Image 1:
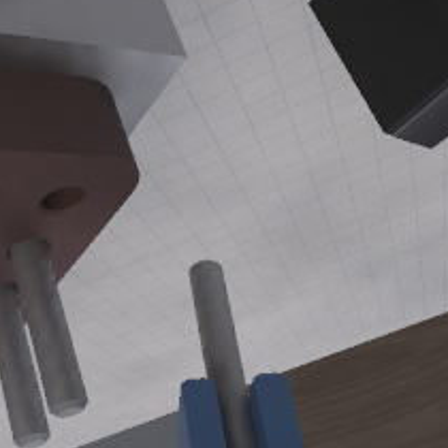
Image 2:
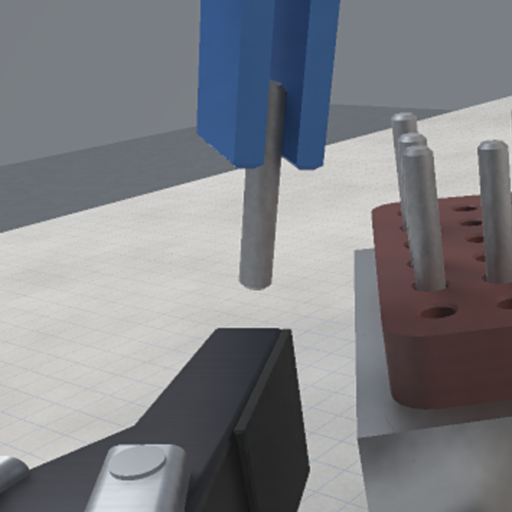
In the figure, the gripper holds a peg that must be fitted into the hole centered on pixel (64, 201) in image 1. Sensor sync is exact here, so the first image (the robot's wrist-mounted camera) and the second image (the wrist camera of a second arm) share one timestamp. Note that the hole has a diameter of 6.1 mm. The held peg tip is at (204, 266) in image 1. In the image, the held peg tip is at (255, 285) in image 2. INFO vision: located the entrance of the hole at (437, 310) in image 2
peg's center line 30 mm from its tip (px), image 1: (236, 437)
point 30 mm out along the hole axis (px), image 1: (124, 409)
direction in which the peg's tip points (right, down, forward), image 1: [-0.05, -0.79, 0.61]
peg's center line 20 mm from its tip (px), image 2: (262, 176)
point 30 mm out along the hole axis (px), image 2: (420, 133)
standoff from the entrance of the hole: 3.6 mm
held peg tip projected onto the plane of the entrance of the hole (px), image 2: (258, 304)
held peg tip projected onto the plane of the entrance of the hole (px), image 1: (197, 247)
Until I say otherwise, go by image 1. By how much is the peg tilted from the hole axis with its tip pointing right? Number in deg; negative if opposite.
+8.8
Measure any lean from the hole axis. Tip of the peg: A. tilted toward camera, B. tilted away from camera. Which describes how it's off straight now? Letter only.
B
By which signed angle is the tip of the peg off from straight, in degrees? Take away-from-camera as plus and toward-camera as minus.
+11.7°
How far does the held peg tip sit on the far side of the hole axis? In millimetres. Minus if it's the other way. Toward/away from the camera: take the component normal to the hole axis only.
+28.9
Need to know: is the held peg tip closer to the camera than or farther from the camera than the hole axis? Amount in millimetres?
farther, 28.9 mm
